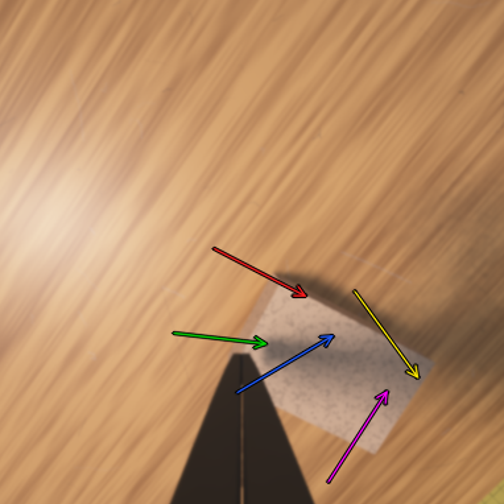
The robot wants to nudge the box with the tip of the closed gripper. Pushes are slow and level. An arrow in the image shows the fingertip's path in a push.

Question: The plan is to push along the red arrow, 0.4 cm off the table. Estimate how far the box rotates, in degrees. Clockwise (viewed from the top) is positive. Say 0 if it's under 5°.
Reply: 18

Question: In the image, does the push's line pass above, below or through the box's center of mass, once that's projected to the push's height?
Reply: Above it

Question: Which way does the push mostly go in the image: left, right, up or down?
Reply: right

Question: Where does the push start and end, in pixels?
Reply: From (214, 248) to (305, 295)
